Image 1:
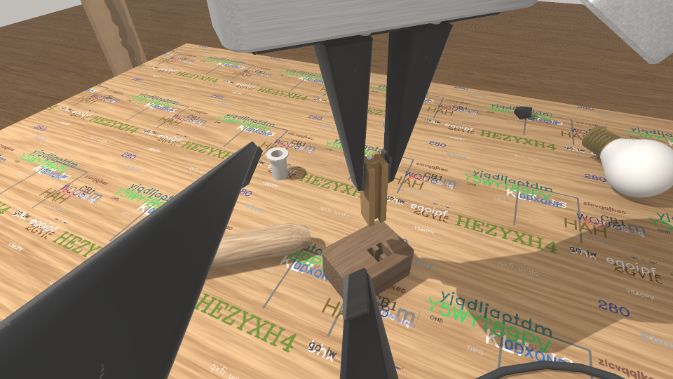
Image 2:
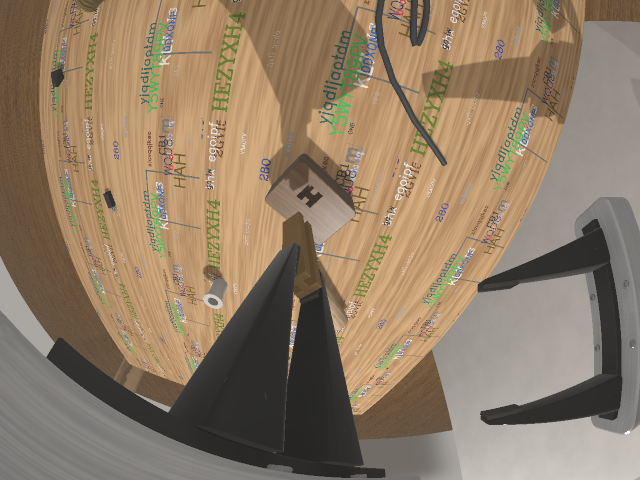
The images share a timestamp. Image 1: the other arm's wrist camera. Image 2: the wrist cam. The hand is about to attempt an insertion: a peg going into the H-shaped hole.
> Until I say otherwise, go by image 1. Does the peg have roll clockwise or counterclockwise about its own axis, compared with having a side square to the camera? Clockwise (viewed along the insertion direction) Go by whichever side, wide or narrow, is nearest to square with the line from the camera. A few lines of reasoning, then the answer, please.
Across its tip, its midline runs from (366, 220) to (380, 214)
Square to the camera, that would run from (365, 217) to (381, 217)
So it's rolled about 27° counterclockwise
Final answer: counterclockwise
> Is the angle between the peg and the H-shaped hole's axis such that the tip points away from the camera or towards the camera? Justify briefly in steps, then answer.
Tip at (373, 217)
50 mm back along its center line: (373, 168)
If it were straight, that would be at (377, 161)
The difference has a component of 6.9 px towards the camera
At about 0.98 px/mm, that's 6.9 / 0.98 = 7.0 mm
Its rear end leans asin(7.0 / 50) = 8° that way, so its tip points away from the camera
Final answer: away
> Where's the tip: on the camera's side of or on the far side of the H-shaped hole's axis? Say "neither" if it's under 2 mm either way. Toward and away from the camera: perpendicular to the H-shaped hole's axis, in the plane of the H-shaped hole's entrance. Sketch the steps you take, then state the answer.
Image 1: tip at (373, 217), H-shaped hole at (379, 251)
Image 2: tip at (296, 223), H-shaped hole at (309, 196)
Let g be the gap along the axis, d the offset away from image 1's camera, and s the offset to the right in image 1
s ≈ -6.5 mm
In image 1 it looks 23.4 mm out along the axis: 0.64 g + 0.77 d + 0.01 s = 23.4
In image 2 it looks -5.3 mm across the axis (right is positive): -0.98 d - 0.22 s = -5.3
Solving: g = 28.4 mm, d = 6.9 mm
Final answer: far side
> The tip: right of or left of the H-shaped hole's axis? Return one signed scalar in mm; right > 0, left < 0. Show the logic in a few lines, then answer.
Tip at (373, 217), H-shaped hole at (379, 251)
Gap along the axis ≈ 28.5 mm
Pushed straight in, it lands at (371, 243)
Its miss has a component of 8.6 px left
Scale that way ≈ 1.33 px/mm
Offset = 8.6 / 1.33 = 6.5 mm
Final answer: -6.5
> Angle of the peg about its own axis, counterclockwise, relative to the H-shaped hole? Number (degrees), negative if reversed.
-11
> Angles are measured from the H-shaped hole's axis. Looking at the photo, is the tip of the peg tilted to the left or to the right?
To the right.
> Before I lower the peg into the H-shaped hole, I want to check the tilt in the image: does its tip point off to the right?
Yes
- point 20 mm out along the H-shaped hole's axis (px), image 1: (381, 233)
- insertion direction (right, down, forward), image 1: [0.02, 0.75, 0.66]
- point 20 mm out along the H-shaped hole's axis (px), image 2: (307, 207)
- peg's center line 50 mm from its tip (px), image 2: (301, 276)
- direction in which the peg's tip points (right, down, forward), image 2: [-0.12, -0.56, 0.82]
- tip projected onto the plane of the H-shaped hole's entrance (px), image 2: (301, 204)
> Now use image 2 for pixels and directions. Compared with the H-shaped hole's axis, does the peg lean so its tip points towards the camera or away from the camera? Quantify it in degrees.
0 deg
